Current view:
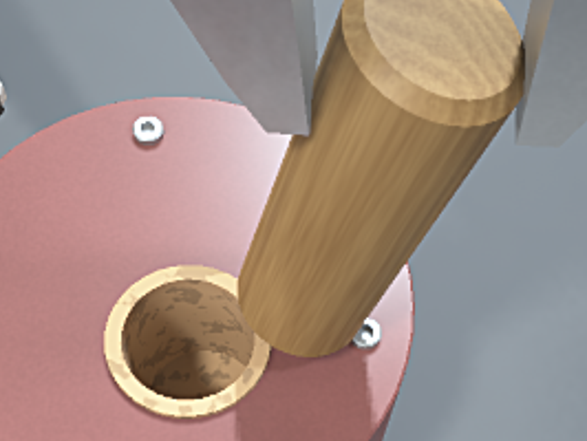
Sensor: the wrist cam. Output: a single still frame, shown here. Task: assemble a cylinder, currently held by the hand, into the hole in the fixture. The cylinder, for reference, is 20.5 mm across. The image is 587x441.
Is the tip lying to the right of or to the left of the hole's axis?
right

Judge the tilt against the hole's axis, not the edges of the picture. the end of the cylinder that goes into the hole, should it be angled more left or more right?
right

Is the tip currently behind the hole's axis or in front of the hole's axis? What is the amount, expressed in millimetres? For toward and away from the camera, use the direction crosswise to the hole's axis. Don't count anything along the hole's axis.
behind, 3.5 mm

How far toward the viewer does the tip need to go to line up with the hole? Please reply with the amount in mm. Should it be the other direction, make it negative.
3.5
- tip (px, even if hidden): (299, 302)
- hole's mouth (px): (188, 338)
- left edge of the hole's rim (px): (121, 344)
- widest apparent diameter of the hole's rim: 134 px
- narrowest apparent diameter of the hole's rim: 120 px
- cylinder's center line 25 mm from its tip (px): (346, 212)
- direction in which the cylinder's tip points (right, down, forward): [-0.30, 0.32, 0.90]
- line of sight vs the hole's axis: 26°
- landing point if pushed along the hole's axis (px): (298, 308)
